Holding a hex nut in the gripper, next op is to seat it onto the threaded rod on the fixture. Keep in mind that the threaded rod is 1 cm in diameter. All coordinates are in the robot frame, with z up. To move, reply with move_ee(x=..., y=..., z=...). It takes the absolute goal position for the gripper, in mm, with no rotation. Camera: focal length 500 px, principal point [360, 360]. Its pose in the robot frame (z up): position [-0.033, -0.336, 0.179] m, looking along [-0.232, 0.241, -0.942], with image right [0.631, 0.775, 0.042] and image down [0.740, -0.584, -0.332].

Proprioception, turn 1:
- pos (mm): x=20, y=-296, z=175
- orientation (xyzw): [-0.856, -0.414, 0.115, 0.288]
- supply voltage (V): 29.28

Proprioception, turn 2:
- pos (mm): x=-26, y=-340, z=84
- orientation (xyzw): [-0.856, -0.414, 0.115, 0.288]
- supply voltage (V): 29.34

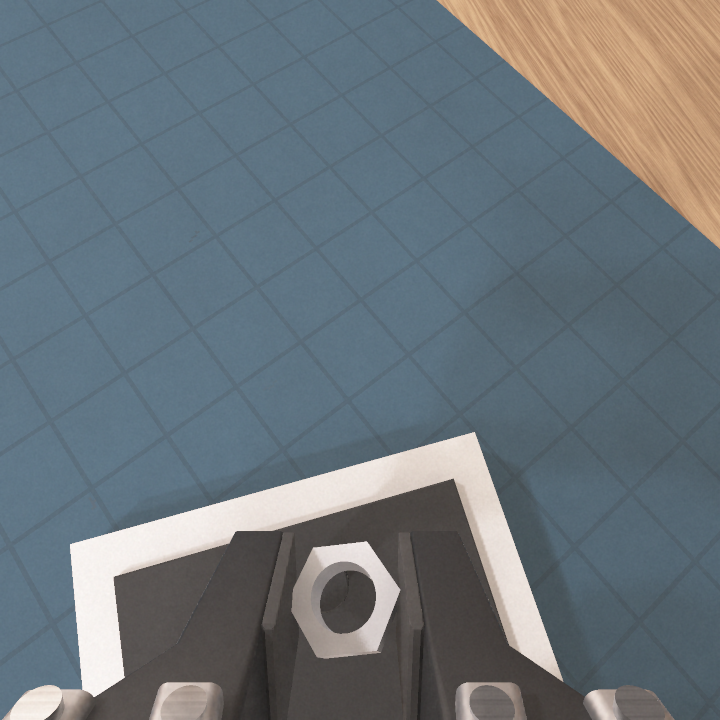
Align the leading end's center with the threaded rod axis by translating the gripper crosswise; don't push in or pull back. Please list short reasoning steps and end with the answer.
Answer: Now at x=-26, y=-340, z=84
Move by x=-5, y=-3, z=0
x: -26 - 5 = -31
y: -340 - 3 = -343
z: 84 + 0 = 84
Final answer: move_ee(x=-31, y=-343, z=84)
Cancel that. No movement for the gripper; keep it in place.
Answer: move_ee(x=-26, y=-340, z=84)
